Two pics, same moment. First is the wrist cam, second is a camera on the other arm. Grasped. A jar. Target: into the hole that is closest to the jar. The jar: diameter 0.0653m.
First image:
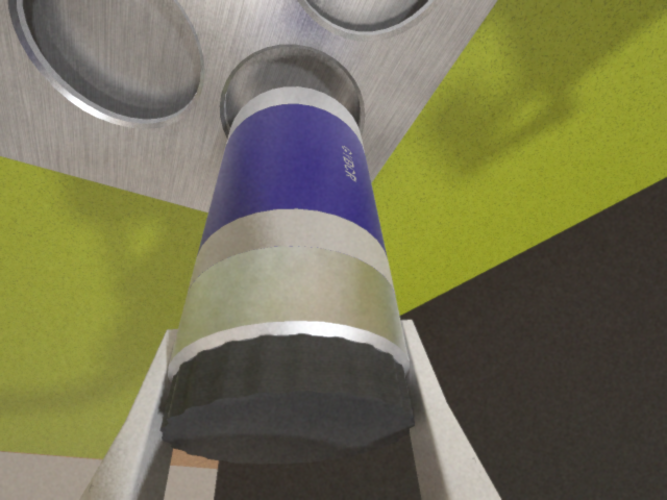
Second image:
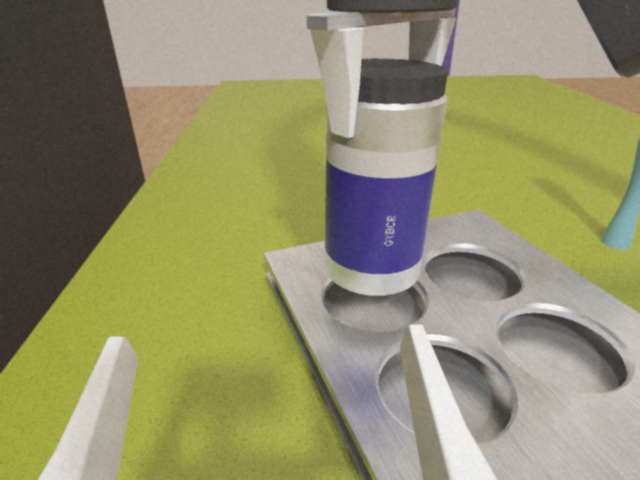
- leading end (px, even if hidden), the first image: (296, 151)
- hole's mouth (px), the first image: (293, 122)
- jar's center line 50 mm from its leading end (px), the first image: (295, 219)
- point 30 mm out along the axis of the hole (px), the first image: (293, 154)
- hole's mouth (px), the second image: (374, 294)
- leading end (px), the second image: (371, 267)
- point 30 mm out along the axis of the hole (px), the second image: (376, 259)
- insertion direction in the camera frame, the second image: [0.01, 0.86, 0.51]
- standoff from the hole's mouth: 23 mm
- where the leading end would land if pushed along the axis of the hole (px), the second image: (369, 293)
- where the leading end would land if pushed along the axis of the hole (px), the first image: (296, 127)

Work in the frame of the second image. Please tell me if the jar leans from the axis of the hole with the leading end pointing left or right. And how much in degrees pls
left, 1 degree

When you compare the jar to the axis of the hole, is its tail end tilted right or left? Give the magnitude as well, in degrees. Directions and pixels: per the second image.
right, 1 degree

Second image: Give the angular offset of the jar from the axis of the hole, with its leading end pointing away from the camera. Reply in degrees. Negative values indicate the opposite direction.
0

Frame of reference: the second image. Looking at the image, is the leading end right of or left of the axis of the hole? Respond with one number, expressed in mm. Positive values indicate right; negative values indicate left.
-3

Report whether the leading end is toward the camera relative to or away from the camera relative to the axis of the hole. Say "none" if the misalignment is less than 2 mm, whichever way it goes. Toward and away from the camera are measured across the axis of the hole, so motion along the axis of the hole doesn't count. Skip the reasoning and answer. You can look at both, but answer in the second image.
none
